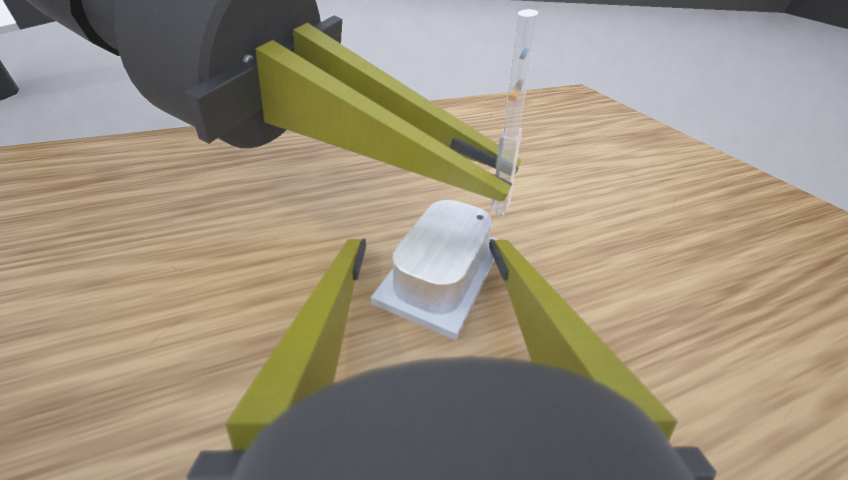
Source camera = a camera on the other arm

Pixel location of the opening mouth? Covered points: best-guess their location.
(480,217)
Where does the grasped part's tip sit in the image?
(499,215)
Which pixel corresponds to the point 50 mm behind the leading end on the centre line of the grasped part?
(512,121)
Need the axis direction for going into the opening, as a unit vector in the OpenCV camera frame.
[-0.03, 0.76, 0.64]
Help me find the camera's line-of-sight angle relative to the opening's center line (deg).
53 degrees
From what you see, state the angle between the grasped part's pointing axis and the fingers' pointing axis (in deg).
73 degrees
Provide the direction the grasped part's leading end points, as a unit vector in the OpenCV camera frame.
[0.05, 0.71, 0.70]
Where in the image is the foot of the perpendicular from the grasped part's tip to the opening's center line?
(480,216)
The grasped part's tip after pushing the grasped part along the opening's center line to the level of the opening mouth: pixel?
(499,216)
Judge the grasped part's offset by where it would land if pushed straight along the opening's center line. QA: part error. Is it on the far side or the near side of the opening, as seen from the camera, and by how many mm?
Far side, 3.9 mm
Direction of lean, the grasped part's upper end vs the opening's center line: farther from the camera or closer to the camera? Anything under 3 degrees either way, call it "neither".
Closer
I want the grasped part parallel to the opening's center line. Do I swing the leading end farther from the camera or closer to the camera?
Closer
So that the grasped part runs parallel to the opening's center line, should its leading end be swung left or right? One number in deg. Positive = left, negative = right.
3
